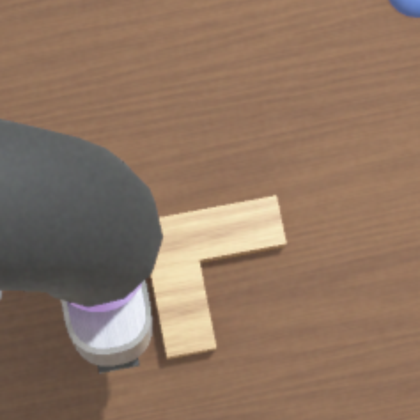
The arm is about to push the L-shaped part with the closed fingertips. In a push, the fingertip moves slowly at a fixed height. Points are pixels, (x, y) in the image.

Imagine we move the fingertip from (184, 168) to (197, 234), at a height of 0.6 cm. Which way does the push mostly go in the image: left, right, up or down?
down

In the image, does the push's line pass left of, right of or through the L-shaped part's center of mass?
Through it

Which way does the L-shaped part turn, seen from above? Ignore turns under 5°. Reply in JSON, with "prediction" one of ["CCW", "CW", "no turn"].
{"prediction": "no turn"}
